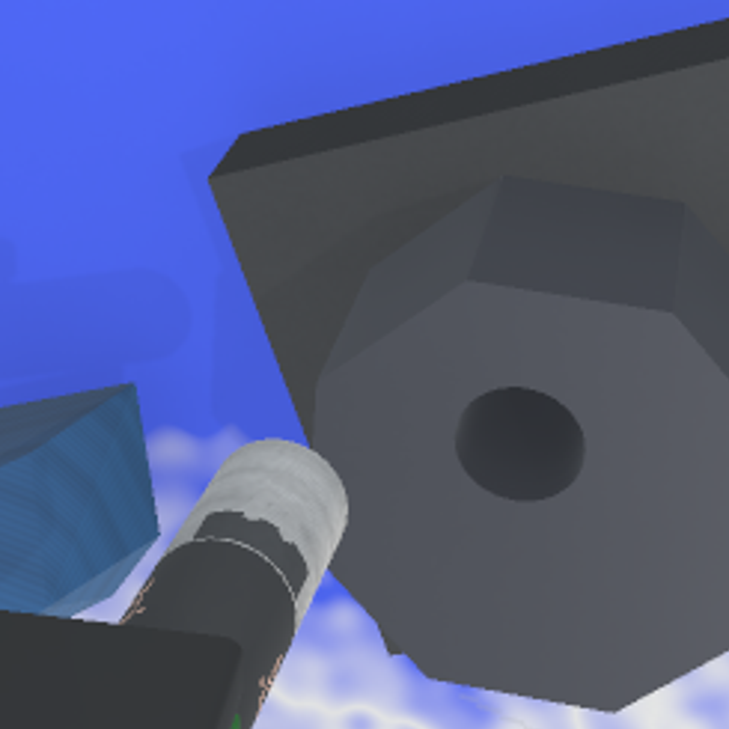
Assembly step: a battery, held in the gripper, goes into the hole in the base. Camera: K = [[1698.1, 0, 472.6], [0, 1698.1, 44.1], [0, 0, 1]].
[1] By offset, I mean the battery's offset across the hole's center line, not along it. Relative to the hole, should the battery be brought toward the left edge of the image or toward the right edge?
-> It should be brought toward the right edge.
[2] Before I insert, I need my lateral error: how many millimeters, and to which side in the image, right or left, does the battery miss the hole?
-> 16 mm, left
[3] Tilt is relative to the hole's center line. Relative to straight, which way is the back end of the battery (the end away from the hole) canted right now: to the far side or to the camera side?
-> Camera side
